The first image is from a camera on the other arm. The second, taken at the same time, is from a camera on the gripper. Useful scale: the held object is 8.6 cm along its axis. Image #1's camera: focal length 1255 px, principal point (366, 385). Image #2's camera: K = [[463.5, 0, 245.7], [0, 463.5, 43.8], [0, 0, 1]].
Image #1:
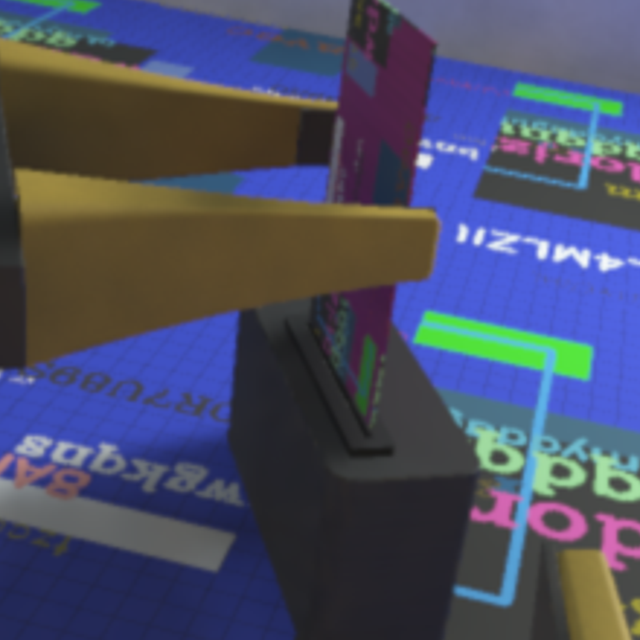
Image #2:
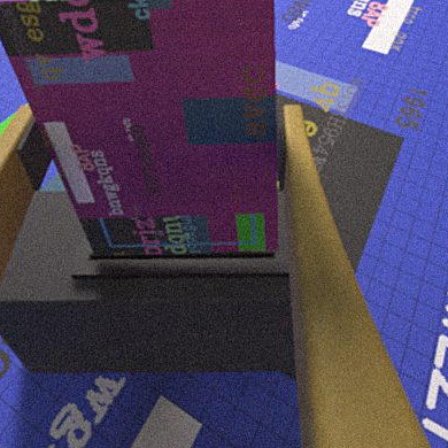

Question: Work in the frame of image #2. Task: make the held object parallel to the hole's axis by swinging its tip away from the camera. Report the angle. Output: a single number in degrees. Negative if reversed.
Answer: 1
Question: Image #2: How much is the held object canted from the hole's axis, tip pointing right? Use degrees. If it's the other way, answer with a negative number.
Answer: 1
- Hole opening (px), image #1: (335, 374)
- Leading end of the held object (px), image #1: (338, 370)
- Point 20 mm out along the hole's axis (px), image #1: (345, 301)
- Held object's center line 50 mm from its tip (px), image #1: (367, 172)
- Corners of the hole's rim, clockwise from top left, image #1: (306, 323), (311, 323), (369, 433), (363, 434)
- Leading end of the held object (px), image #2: (186, 251)
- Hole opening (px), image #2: (181, 256)
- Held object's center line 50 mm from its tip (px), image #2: (159, 132)
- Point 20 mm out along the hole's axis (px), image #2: (174, 216)
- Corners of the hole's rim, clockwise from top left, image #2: (94, 254), (270, 252), (270, 257), (93, 259)
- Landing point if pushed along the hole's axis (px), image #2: (186, 255)
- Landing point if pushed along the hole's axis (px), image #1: (337, 377)
